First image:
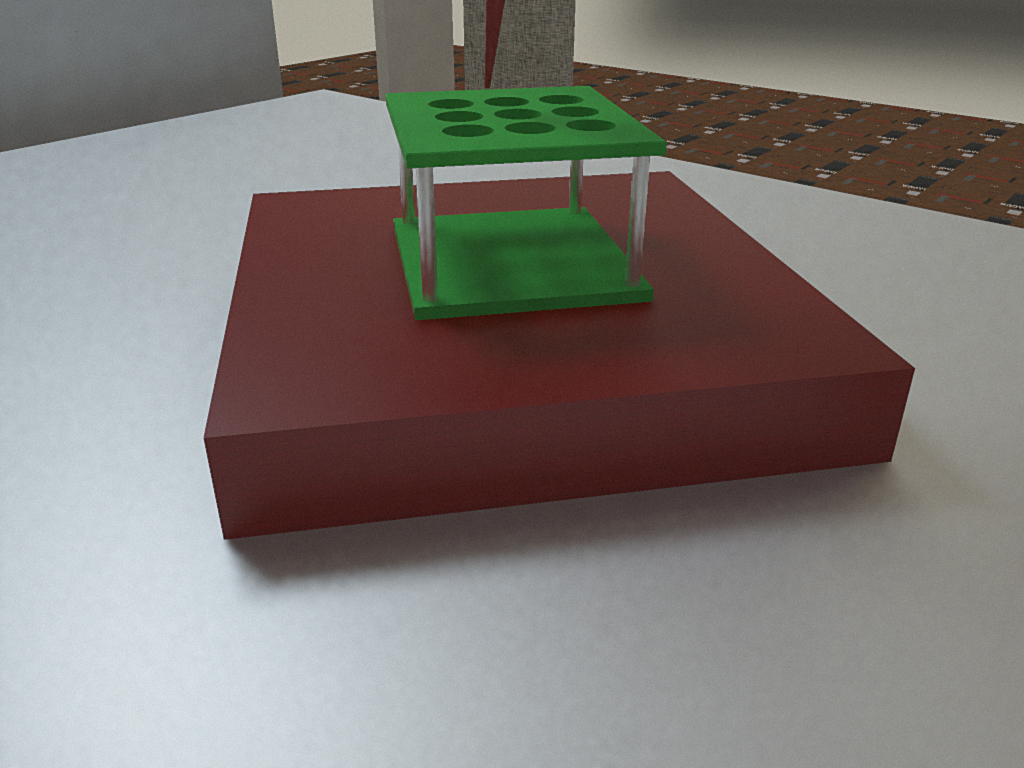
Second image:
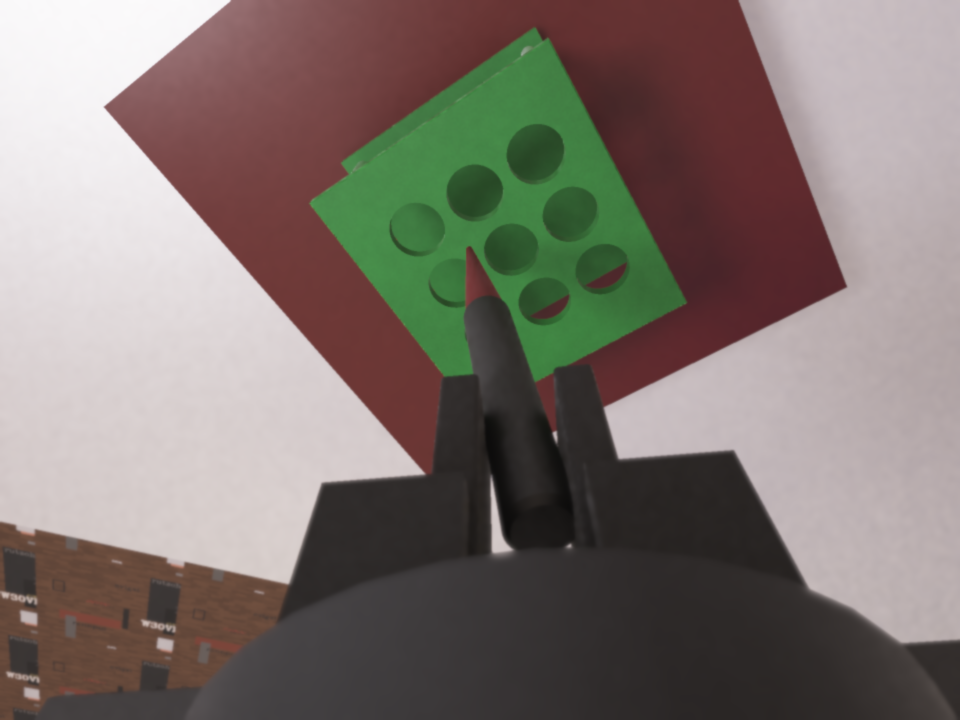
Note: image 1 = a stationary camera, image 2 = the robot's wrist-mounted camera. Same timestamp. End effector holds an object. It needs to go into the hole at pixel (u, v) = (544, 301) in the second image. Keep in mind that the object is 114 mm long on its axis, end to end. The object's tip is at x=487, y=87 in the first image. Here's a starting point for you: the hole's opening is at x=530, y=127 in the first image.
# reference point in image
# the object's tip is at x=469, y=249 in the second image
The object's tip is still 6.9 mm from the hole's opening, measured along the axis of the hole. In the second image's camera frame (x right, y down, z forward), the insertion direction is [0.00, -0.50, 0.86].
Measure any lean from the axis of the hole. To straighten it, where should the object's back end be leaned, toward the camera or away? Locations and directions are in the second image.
It should be leaned away from the camera.
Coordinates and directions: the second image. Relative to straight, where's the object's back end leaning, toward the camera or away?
It's leaning toward the camera.
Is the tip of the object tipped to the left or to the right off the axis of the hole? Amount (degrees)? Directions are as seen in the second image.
Left, 5.8°
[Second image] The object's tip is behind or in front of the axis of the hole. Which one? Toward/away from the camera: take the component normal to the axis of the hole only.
In front
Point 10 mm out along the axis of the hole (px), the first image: x=530, y=94
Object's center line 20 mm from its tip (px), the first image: x=493, y=23
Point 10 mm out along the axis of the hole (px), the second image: x=547, y=316
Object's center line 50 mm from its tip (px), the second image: x=488, y=321
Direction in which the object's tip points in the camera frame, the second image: [-0.09, -0.45, 0.89]
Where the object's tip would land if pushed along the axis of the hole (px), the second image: x=469, y=240
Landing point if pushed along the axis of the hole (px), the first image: x=487, y=109
